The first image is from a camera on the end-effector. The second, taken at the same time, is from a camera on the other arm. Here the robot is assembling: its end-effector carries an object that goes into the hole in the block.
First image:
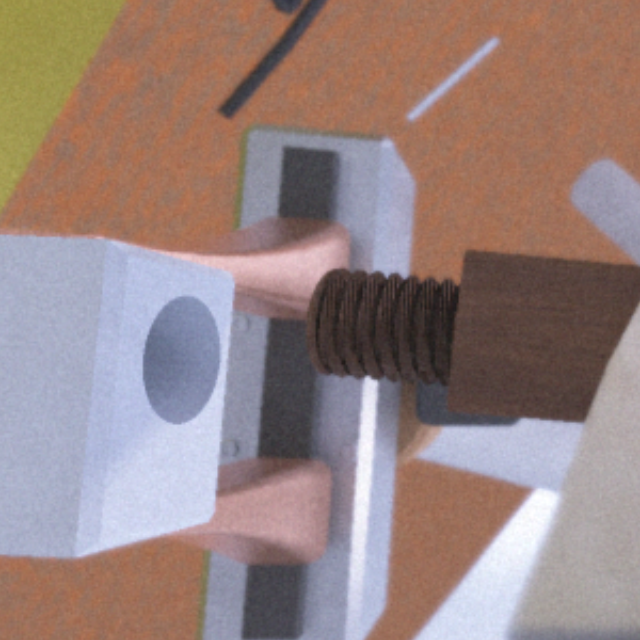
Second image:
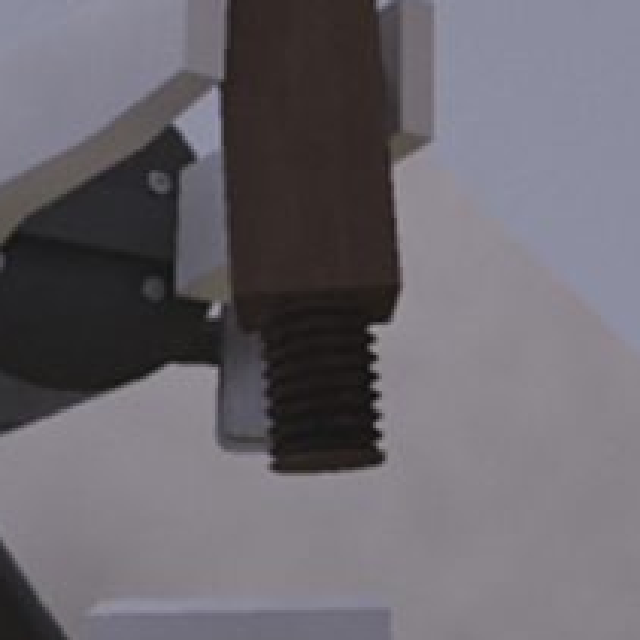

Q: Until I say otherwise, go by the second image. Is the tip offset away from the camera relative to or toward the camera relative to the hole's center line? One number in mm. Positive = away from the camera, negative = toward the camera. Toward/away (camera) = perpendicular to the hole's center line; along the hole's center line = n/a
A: -6.7
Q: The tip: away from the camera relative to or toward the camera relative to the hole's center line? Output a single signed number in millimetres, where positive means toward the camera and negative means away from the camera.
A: +6.7
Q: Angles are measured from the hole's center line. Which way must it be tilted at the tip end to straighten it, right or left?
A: left
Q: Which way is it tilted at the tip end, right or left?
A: right
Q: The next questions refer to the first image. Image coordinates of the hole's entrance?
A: (184, 359)
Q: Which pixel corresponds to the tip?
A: (329, 321)
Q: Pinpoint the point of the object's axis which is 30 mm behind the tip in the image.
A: (536, 340)
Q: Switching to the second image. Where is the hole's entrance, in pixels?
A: (280, 596)
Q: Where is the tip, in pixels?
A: (327, 467)
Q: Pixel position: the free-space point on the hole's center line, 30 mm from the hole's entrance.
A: (277, 374)
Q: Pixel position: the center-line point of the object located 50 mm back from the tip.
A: (301, 107)
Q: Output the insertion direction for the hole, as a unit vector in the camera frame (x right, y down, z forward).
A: [0.02, 0.98, -0.20]
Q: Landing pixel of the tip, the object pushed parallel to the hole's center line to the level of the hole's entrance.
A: (330, 595)
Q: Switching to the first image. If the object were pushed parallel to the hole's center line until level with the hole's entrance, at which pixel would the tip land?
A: (216, 316)
